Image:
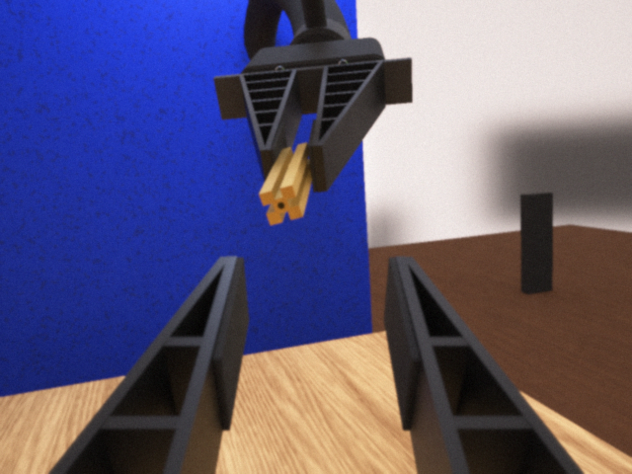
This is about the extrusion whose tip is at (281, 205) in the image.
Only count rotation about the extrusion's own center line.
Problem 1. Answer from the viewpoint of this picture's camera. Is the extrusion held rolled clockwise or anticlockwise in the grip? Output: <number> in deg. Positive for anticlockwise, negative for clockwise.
12
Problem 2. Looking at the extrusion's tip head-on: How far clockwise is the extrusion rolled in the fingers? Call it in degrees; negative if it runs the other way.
-12
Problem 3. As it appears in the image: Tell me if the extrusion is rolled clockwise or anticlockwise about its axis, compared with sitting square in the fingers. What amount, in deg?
anticlockwise, 12 degrees
